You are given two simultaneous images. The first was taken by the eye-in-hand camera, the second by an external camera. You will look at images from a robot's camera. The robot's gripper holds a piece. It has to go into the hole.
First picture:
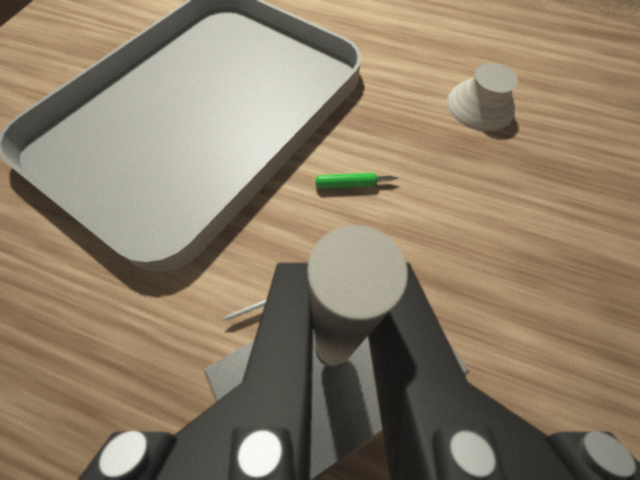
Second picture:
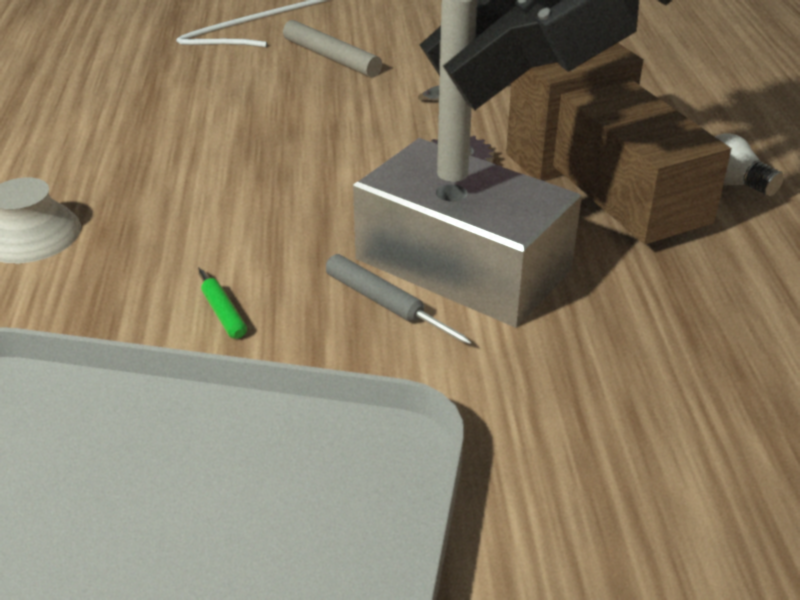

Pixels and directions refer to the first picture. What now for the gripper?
It's lined up and straight, so push it straight in.
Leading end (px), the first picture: (334, 345)
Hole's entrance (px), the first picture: (333, 347)
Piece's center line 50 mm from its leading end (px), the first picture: (343, 314)
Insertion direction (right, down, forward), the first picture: [0.00, 0.42, 0.91]
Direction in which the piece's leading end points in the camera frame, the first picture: [0.00, 0.42, 0.91]
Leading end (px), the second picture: (452, 173)
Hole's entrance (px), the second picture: (451, 192)
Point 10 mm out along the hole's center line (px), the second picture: (452, 173)
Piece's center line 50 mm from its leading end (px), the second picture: (456, 65)
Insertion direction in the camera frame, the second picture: [0.00, 0.78, 0.63]
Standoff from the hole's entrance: 10.0 mm
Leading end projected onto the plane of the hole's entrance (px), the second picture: (452, 192)
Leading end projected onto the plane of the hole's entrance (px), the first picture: (333, 348)
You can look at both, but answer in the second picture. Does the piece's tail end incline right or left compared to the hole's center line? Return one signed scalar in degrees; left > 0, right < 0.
0
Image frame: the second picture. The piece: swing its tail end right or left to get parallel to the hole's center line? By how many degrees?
0°
